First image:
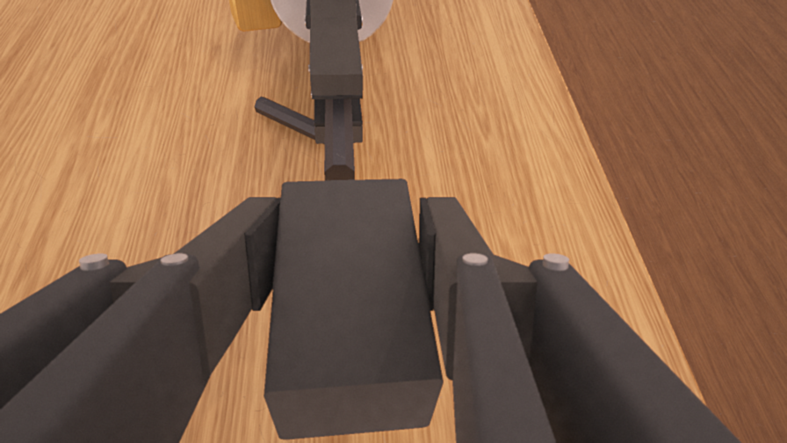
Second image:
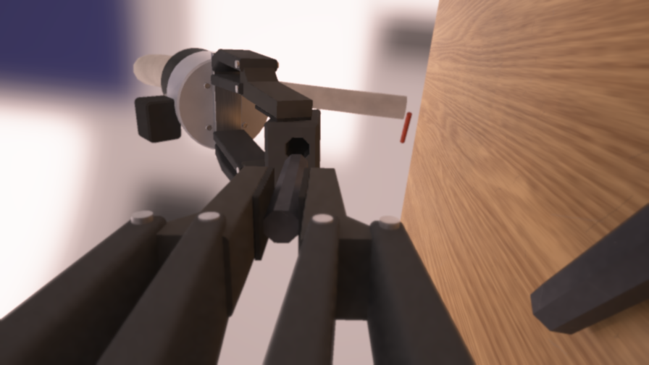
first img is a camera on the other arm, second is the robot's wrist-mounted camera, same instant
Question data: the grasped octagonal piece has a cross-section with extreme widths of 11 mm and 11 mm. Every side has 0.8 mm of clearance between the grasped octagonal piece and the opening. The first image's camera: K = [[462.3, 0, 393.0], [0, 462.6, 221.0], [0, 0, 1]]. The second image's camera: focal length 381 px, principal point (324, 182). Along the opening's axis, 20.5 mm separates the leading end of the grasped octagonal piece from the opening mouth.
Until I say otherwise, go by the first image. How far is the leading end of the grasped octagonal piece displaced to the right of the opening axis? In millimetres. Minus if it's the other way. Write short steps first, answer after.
Tip at (339, 176), opening at (331, 216)
Gap along the axis ≈ 20.5 mm
Pushed straight in, it lands at (341, 217)
Its miss has a component of 10.3 px to the right
Scale that way ≈ 3.04 px/mm
Offset = 10.3 / 3.04 = 3.4 mm
Final answer: +3.4
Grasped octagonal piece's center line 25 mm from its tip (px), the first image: (339, 134)
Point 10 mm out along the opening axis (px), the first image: (330, 195)
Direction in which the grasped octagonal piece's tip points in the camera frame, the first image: [0.09, 0.73, -0.68]
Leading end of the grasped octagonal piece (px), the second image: (296, 165)
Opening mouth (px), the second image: (297, 149)
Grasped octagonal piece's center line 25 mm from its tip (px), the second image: (292, 181)
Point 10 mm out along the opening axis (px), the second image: (296, 153)
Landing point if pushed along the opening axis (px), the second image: (299, 155)
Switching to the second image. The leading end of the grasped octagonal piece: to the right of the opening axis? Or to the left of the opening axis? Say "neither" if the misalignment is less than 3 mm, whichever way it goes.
neither
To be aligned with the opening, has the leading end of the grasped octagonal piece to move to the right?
No
